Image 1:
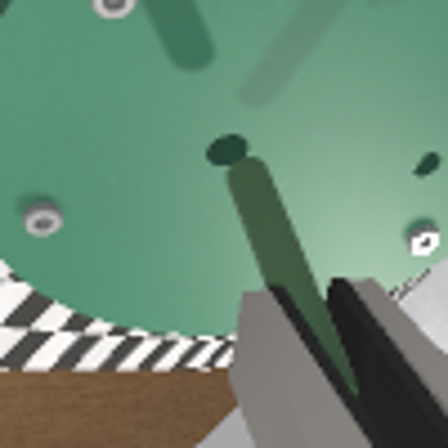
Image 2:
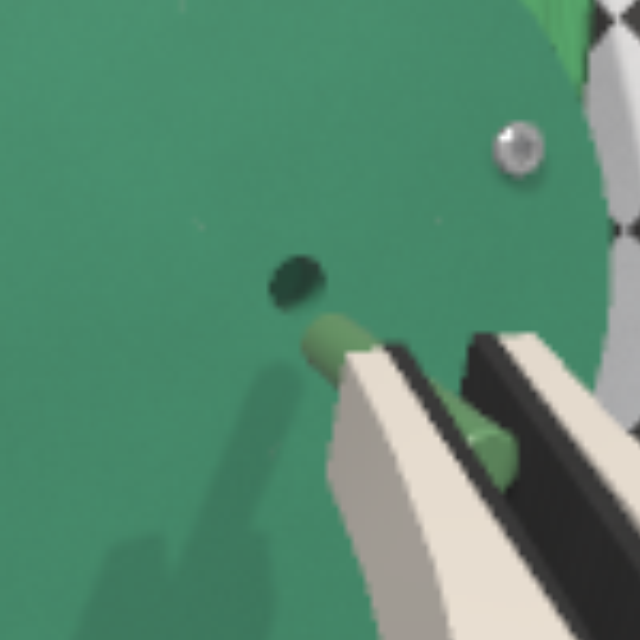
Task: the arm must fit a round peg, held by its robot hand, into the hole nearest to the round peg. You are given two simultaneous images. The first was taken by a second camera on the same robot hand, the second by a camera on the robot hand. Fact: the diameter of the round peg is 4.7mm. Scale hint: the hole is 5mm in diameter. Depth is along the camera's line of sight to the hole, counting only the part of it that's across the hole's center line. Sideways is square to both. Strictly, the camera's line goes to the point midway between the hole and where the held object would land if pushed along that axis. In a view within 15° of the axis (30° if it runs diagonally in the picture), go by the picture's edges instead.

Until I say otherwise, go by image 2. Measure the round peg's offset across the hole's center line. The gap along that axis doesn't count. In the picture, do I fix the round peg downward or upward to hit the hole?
Fix it upward in the picture.
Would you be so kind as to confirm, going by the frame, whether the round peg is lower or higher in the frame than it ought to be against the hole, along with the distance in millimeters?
Lower, 3 mm
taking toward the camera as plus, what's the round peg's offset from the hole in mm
-2 mm
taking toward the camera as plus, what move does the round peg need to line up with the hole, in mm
+2 mm
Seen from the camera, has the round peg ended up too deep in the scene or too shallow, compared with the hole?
Too deep
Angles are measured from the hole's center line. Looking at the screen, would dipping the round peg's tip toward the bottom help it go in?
Yes
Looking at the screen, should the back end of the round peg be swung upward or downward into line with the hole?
upward
